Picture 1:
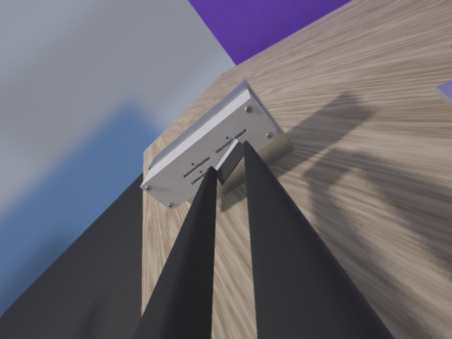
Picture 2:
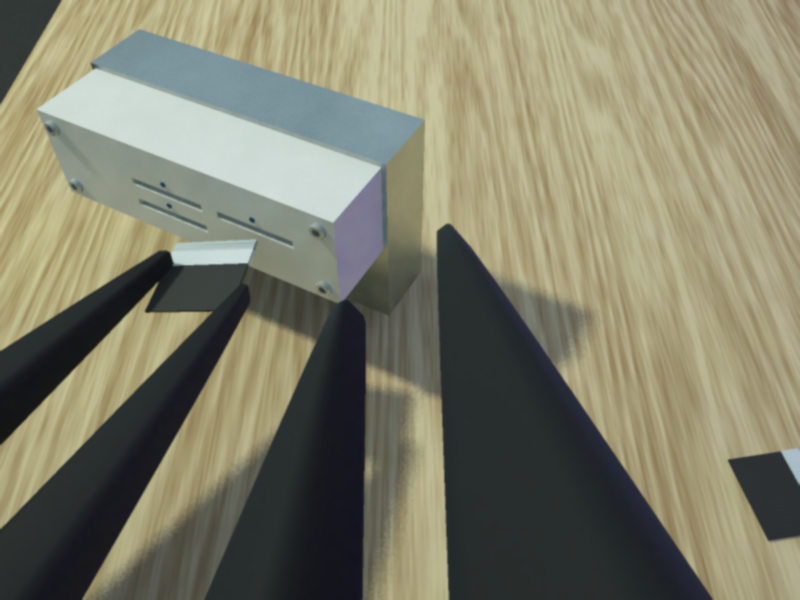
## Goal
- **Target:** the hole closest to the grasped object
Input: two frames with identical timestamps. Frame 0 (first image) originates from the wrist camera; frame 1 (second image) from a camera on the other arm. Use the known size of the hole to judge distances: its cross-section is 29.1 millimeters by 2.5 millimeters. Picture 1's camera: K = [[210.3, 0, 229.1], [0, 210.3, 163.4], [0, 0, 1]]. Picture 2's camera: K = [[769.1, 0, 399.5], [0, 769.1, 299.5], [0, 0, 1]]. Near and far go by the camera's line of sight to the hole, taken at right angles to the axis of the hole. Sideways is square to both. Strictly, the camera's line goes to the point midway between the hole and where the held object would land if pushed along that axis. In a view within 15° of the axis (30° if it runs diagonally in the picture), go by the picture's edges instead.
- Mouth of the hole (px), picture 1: (230, 141)
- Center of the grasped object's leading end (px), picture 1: (223, 153)
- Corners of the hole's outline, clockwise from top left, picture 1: (215, 151), (245, 129), (247, 131), (217, 153)
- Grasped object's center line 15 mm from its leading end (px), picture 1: (229, 160)
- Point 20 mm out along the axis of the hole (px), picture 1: (231, 154)
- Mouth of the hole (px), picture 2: (254, 229)
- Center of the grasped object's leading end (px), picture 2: (216, 242)
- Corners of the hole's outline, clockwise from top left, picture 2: (217, 212), (291, 242), (292, 247), (218, 217)
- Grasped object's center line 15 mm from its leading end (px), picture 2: (201, 277)
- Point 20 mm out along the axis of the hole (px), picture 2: (215, 269)
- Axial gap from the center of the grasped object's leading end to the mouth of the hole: 10.3 mm
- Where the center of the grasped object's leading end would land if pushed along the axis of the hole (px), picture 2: (236, 222)
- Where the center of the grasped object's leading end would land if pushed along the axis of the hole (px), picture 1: (223, 147)

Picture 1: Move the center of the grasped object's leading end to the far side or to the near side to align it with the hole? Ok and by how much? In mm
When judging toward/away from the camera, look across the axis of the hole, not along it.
4.8 mm to the near side

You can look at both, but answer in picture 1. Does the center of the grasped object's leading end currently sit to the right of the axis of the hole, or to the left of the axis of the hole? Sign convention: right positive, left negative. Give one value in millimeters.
-5.3

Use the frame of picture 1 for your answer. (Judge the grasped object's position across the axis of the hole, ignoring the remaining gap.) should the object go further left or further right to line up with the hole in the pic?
further right

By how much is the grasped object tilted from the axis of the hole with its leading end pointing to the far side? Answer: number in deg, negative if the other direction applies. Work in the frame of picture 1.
+12

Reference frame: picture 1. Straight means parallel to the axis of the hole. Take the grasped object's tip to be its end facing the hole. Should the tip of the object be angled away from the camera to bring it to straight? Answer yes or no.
no

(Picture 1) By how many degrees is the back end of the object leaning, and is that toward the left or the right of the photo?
16°, toward the right.

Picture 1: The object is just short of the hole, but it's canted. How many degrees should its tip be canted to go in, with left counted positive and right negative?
-16°

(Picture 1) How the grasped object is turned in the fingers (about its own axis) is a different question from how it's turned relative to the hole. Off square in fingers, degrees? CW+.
-11°

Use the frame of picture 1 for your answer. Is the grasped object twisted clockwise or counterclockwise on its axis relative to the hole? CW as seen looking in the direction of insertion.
Counterclockwise

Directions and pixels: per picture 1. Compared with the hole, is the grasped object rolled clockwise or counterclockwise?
Counterclockwise

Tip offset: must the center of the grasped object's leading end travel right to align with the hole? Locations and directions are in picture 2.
Yes
